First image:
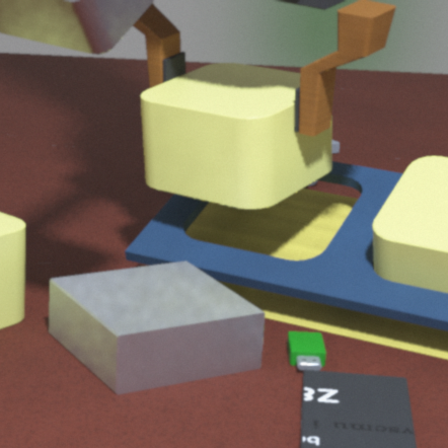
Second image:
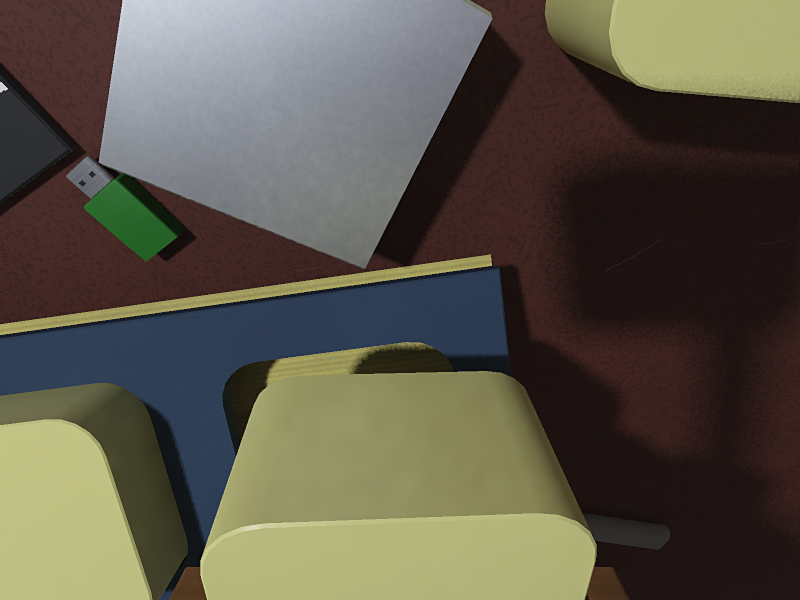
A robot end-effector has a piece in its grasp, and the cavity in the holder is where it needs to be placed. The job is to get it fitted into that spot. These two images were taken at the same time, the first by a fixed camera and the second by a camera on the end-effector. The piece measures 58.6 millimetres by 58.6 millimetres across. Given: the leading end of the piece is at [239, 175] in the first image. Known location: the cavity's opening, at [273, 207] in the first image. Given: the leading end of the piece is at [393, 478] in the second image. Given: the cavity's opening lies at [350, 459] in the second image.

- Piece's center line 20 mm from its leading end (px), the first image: [238, 126]
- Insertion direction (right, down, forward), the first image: [0.06, 0.81, 0.59]
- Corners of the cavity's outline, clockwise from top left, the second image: [212, 367], [450, 336], [477, 543], [264, 565]
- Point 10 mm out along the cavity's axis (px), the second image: [345, 482]
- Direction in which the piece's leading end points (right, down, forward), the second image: [-0.05, -0.44, 0.90]
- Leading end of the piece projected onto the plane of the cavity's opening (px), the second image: [395, 443]
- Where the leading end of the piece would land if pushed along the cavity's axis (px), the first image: [243, 206]

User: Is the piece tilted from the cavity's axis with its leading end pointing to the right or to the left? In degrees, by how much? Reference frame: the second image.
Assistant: Left, 6°

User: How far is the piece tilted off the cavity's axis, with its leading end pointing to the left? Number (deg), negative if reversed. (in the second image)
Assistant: 6

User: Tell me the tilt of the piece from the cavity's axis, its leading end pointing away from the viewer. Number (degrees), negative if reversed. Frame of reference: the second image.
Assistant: -11

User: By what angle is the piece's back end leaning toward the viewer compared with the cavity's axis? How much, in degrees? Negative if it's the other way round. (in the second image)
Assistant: -11

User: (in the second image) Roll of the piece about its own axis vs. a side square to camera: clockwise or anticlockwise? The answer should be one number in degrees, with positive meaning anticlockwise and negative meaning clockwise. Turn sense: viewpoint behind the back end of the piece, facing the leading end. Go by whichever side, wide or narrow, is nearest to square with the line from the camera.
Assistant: -2

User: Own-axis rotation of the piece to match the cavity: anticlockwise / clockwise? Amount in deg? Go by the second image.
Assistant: Anticlockwise, 9°

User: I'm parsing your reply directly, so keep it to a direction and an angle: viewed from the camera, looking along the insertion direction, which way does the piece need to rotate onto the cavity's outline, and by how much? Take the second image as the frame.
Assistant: counterclockwise 9°

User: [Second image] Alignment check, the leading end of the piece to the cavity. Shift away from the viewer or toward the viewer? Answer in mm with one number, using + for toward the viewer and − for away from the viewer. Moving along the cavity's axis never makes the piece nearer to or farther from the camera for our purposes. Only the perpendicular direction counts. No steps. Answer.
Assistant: -6.3

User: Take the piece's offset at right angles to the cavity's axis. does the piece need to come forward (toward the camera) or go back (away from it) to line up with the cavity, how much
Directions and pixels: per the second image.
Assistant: back, 6.3 mm

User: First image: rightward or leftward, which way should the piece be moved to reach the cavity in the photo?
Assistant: rightward

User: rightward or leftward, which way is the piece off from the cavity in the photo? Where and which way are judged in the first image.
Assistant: leftward
